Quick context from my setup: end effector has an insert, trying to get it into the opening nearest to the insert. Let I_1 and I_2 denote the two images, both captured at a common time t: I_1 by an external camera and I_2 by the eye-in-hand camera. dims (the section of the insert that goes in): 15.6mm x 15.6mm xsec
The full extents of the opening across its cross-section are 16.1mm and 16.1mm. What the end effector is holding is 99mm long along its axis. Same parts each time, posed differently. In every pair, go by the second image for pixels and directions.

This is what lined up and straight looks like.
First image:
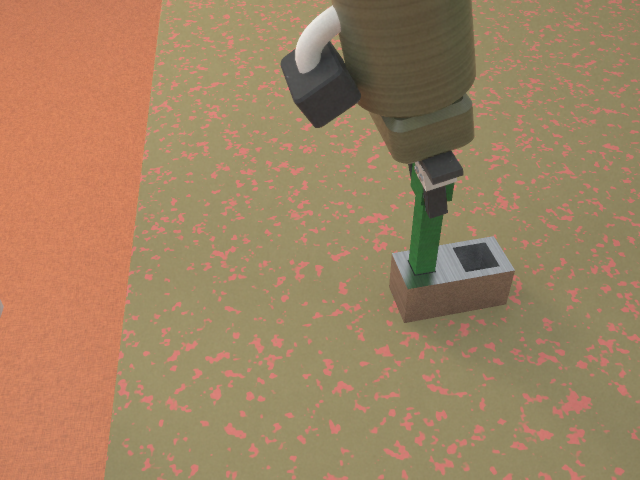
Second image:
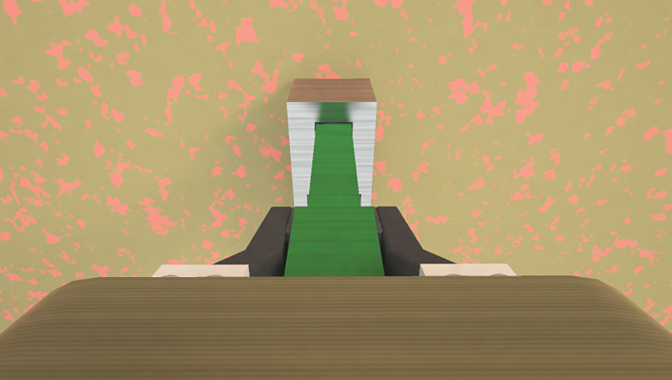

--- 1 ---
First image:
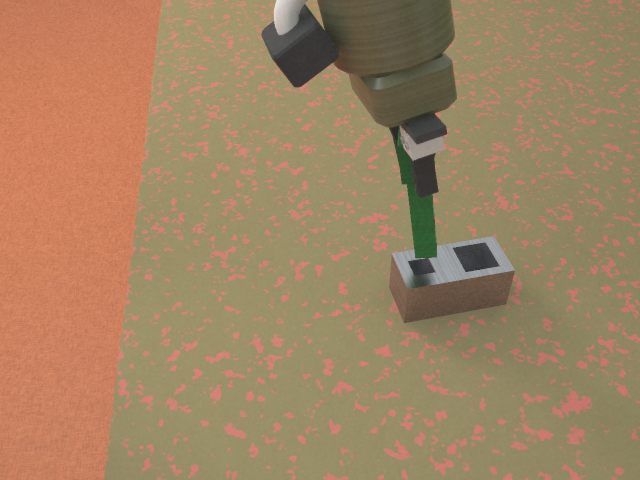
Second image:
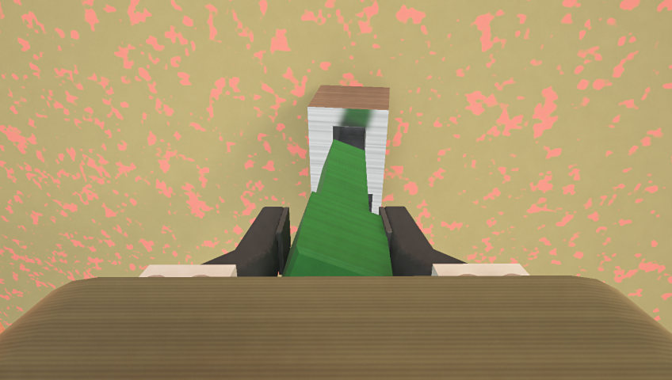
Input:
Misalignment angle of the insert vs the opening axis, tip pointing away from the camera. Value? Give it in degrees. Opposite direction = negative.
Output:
9

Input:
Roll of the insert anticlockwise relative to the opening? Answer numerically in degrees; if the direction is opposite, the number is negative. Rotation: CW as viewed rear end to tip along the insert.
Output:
-19

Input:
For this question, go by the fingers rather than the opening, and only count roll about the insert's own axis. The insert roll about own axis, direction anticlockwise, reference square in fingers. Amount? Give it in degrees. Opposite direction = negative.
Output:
-20

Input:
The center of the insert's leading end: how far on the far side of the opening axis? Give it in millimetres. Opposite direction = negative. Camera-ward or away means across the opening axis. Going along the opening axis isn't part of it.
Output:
1.9

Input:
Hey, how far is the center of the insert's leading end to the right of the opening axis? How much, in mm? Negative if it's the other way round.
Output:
-0.3

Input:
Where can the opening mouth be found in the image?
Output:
[348, 142]

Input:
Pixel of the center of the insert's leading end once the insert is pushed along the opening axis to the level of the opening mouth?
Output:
[347, 145]

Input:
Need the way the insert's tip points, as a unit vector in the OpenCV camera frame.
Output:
[0.06, -0.40, 0.92]

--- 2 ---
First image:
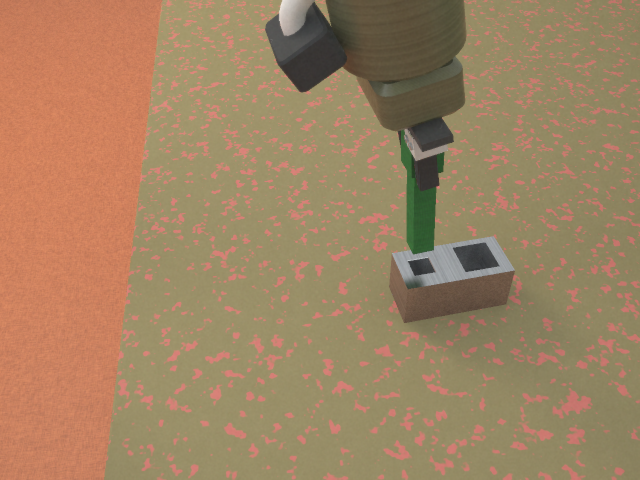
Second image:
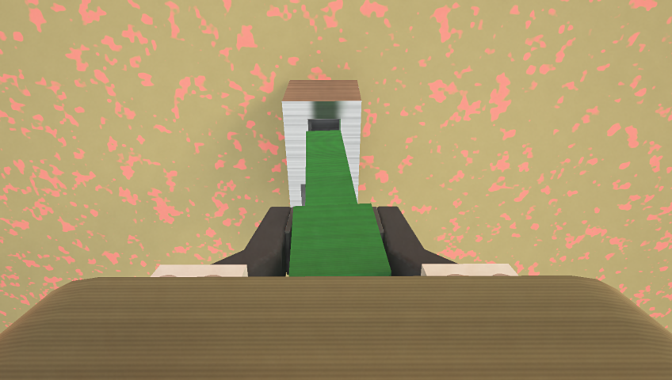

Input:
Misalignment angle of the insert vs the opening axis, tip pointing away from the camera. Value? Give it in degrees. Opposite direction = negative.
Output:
3

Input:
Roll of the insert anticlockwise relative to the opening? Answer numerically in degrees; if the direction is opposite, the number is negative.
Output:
0

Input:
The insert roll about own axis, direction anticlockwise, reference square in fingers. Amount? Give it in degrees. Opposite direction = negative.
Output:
0

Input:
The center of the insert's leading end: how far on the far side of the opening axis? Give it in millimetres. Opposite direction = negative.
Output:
-3.2

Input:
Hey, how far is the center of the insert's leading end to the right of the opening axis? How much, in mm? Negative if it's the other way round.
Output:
0.1

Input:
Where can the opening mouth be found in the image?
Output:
[324, 134]

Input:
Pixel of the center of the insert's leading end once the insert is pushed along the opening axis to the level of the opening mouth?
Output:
[324, 128]

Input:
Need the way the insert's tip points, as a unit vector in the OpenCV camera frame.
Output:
[-0.06, -0.49, 0.87]

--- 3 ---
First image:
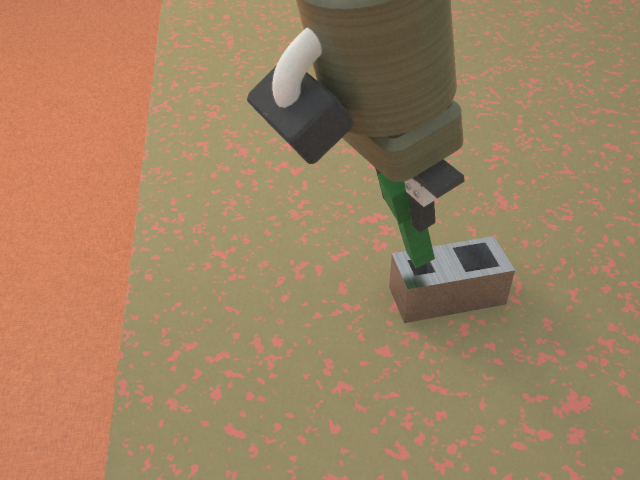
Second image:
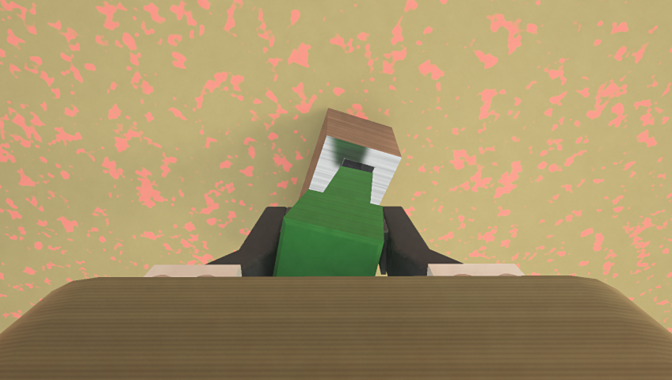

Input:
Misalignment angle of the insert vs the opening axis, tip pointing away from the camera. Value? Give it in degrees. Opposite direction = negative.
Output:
21

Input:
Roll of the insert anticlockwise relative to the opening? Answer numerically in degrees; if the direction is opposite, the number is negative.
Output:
7

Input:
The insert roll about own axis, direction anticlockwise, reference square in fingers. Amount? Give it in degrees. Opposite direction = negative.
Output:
-12

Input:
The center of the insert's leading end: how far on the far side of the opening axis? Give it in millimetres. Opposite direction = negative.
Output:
-3.4

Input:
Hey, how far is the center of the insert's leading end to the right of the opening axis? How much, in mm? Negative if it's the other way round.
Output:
-0.8

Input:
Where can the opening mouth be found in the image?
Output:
[354, 176]

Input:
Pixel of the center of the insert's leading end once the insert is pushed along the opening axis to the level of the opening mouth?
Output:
[352, 171]

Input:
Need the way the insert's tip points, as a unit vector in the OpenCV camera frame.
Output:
[0.12, -0.22, 0.97]

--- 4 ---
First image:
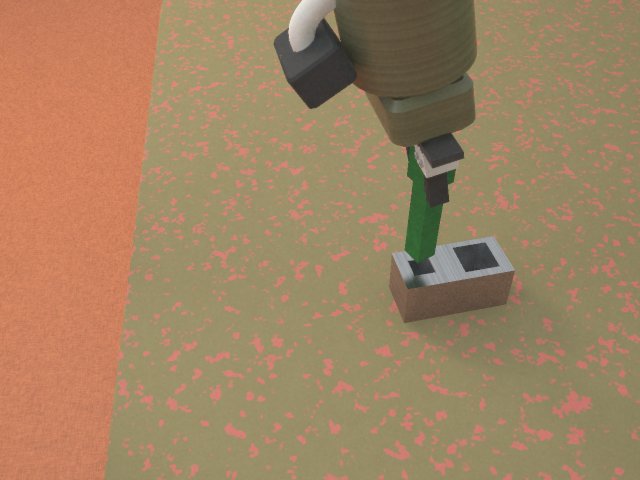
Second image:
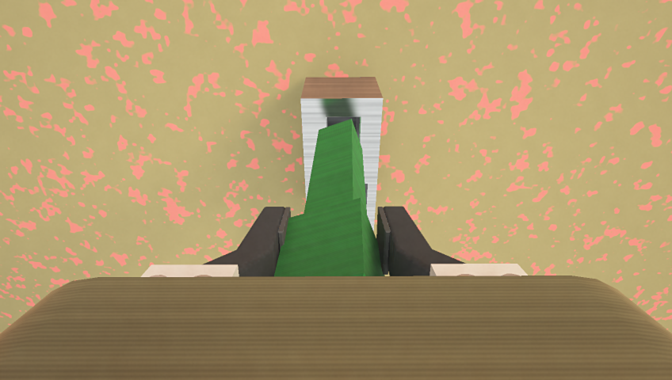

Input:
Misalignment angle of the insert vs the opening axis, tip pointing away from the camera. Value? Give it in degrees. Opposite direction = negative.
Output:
0

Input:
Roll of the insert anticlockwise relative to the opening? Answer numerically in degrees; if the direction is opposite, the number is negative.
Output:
20

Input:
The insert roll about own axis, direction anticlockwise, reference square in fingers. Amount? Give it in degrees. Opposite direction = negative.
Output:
20

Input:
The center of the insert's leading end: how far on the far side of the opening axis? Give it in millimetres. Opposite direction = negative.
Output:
-3.8

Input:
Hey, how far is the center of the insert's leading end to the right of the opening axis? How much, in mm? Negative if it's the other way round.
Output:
-1.3

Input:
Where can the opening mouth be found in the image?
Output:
[343, 133]

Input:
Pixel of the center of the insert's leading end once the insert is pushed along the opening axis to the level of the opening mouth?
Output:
[340, 125]

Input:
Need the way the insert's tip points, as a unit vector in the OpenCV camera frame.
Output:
[0.03, -0.53, 0.84]

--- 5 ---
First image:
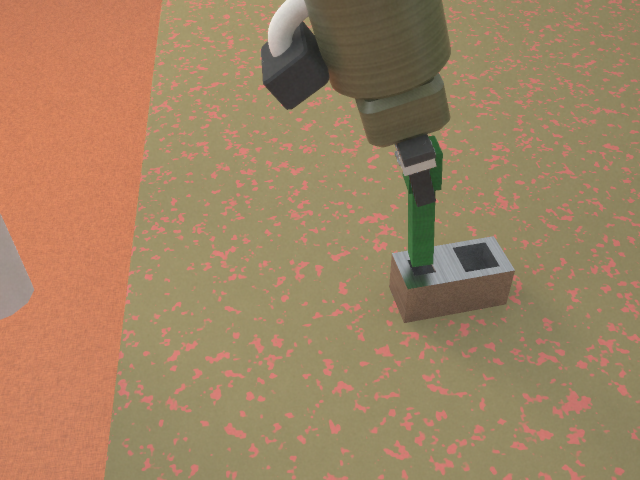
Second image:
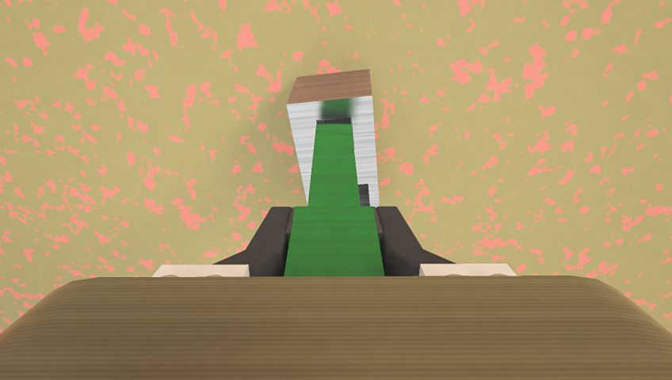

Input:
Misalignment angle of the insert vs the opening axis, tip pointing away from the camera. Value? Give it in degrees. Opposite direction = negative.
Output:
4

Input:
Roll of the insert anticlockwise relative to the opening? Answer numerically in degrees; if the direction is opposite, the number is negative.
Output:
-7

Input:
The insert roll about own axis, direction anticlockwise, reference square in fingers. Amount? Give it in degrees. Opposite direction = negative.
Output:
0

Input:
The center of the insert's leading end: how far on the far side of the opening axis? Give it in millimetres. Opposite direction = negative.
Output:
-1.5

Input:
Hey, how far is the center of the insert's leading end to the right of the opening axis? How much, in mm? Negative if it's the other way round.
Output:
-0.4

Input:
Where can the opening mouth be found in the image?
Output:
[335, 135]

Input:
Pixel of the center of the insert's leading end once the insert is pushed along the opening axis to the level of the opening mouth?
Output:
[334, 132]

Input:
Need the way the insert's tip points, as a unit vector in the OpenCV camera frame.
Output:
[0.00, -0.53, 0.85]
